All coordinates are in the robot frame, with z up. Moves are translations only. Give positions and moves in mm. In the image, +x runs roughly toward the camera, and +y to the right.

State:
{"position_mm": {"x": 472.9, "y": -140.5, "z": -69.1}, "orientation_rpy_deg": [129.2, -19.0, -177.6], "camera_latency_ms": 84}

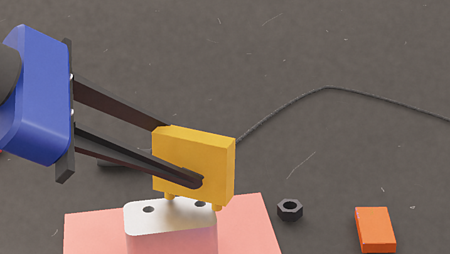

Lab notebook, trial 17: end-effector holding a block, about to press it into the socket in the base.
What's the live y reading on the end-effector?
-140.5

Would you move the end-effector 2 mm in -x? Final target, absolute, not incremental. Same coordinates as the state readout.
{"x": 470.9, "y": -140.5, "z": -69.1}
